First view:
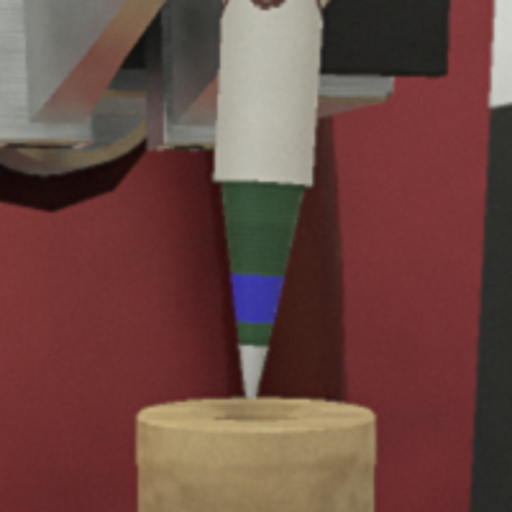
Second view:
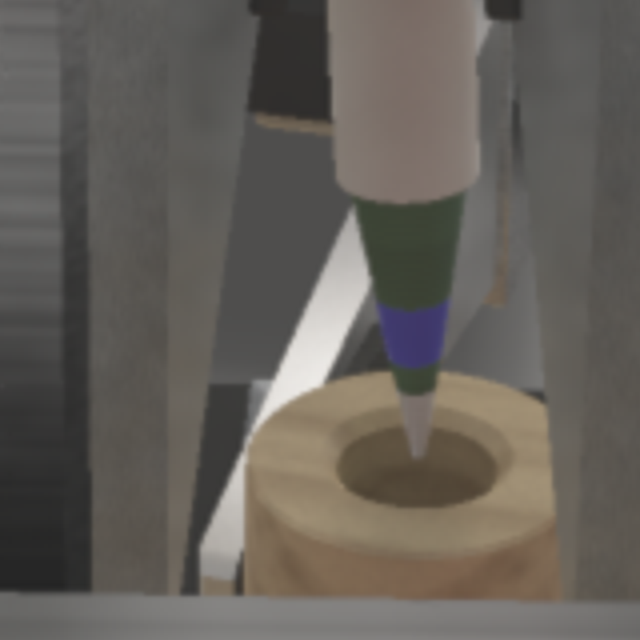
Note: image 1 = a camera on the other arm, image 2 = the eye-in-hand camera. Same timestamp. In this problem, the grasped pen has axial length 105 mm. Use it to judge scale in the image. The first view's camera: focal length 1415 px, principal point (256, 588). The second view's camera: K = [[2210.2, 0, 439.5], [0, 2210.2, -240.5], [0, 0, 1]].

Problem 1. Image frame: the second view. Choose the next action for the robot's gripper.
Swing the grasped pen's back end 4° right, pivoting on its leading end. Shift the grasped pen 2.2 mm farther from the camera. Then push it straight in.
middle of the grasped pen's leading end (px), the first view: (250, 397)
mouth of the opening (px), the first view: (255, 412)
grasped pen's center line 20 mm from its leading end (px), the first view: (260, 217)
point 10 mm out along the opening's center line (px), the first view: (255, 322)
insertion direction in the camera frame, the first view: [0.00, 0.97, 0.25]
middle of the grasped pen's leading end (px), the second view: (418, 453)
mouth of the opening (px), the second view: (417, 454)
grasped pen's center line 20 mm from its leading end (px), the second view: (409, 216)
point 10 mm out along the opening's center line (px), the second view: (420, 338)
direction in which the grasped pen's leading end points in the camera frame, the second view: [0.03, 0.97, 0.24]
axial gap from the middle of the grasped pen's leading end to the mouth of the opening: 1.4 mm
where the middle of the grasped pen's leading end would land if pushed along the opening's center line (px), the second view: (418, 470)
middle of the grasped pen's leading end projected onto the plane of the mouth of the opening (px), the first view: (250, 409)
